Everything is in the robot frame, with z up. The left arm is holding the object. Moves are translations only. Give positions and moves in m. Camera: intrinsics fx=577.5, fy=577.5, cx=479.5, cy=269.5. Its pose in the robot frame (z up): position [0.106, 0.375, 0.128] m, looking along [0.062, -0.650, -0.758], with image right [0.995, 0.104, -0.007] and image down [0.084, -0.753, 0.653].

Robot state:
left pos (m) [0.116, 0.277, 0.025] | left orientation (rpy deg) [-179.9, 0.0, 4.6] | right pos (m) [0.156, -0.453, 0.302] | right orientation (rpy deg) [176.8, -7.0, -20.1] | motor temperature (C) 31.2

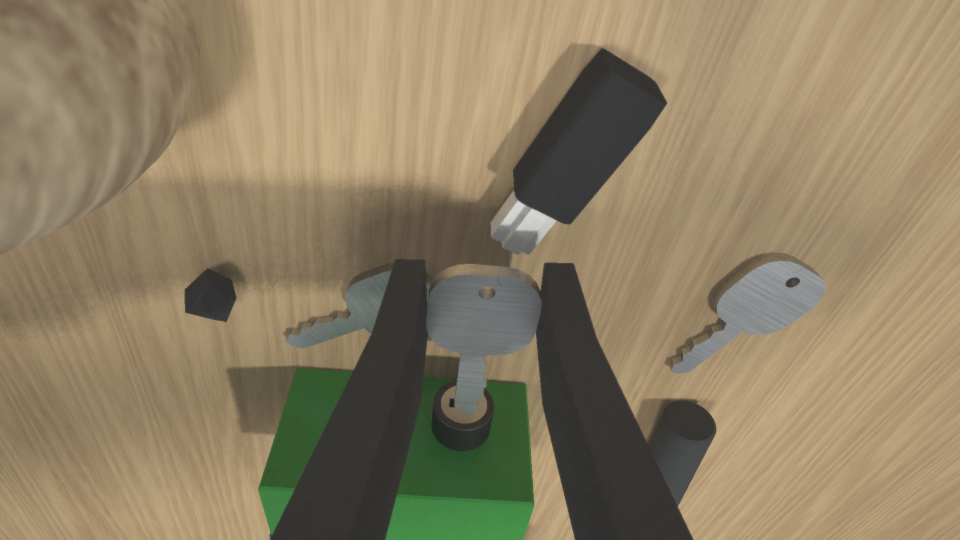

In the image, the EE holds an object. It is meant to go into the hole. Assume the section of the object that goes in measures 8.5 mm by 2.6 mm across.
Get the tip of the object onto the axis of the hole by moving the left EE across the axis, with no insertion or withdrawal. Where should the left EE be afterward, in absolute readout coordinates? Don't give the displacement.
[0.115, 0.277, 0.017]
